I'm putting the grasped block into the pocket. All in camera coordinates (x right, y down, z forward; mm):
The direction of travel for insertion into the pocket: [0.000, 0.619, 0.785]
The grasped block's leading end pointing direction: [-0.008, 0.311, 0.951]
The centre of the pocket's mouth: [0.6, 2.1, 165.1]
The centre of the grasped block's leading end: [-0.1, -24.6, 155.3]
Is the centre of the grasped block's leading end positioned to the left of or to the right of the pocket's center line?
Left
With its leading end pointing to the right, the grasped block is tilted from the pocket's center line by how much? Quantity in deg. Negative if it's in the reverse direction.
-0.5
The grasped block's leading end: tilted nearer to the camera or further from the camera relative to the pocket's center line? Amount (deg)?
20.2° further
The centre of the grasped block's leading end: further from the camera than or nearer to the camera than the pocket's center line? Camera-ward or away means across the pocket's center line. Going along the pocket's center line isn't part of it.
Further
